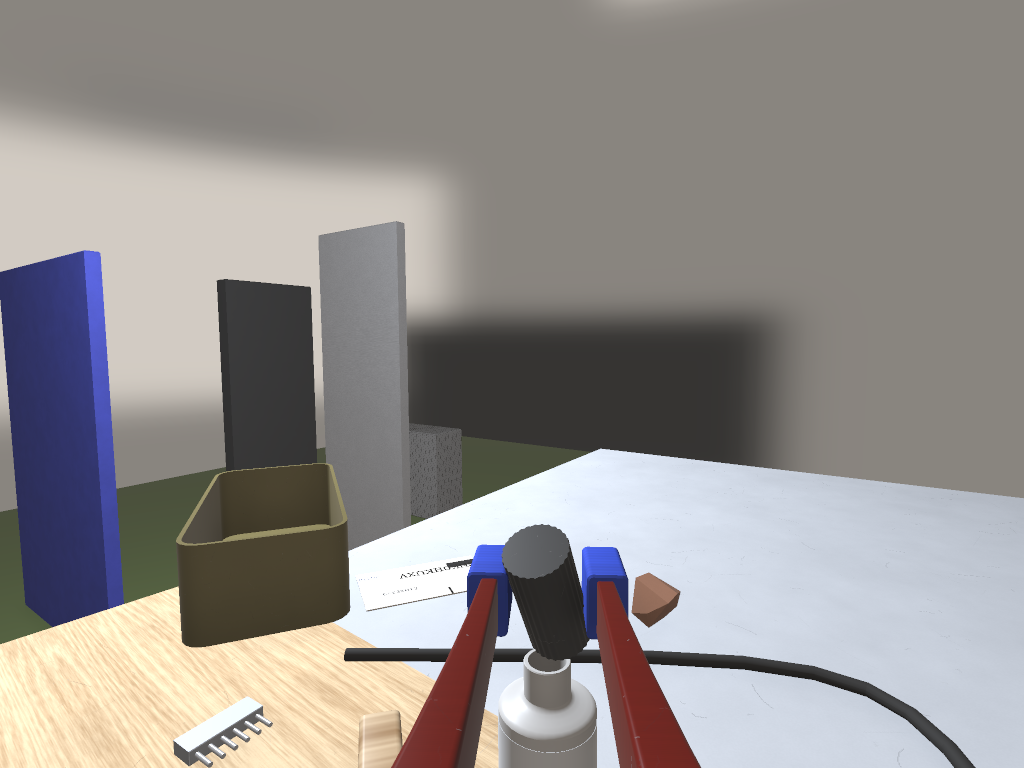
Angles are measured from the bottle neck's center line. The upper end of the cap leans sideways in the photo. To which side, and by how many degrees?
Left, 11.6°
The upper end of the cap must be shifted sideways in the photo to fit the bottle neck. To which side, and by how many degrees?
Right, 11.6°
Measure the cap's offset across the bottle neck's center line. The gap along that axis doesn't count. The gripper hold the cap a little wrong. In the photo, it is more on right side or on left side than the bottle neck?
Right side
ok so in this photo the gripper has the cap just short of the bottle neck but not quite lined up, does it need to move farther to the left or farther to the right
farther to the left
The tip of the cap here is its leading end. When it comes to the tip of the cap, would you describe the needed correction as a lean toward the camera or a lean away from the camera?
Toward
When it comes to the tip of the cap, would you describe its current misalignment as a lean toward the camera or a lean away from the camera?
Away
